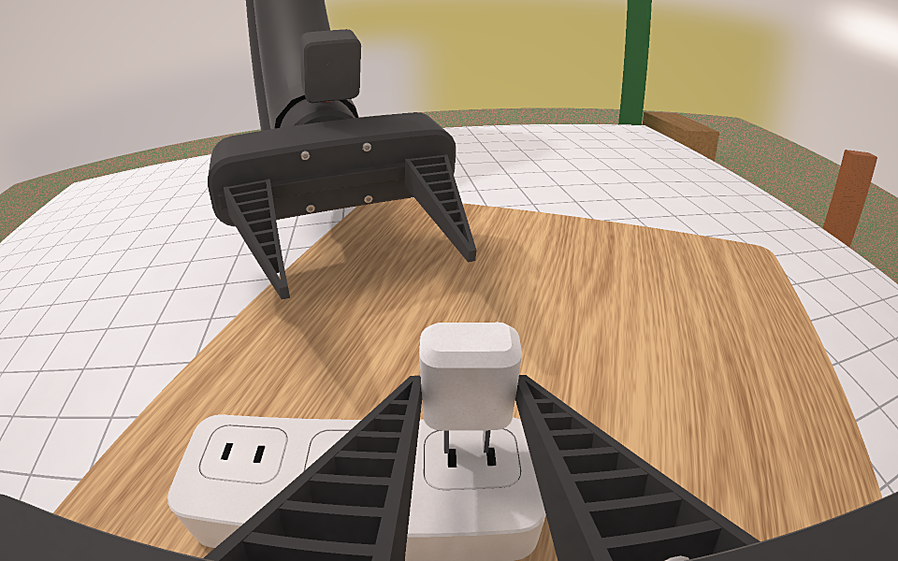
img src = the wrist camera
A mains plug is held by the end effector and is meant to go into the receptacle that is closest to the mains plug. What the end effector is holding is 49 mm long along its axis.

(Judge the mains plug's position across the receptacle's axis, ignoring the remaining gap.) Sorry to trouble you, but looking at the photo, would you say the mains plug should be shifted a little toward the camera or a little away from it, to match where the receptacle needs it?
toward
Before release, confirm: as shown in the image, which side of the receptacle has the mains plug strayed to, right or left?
Left
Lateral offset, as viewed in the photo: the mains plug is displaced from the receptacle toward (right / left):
Left
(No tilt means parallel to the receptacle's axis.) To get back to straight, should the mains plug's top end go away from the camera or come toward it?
Away
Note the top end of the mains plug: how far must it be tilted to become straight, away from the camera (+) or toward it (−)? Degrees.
3°
